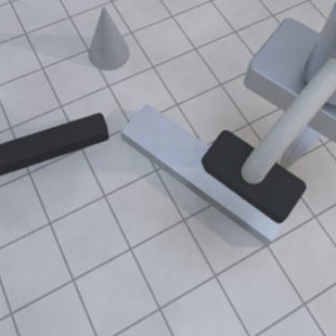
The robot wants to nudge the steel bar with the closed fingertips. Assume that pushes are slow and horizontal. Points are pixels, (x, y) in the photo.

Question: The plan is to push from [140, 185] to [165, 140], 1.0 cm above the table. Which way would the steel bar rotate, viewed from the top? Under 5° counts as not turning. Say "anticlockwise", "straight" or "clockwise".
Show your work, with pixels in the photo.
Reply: In the photo, it goes mostly up.
The center of mass is at [203, 170].
The push's line passes left of the center of mass.
Pushing up, left of the center of mass, turns it clockwise.
Answer: clockwise
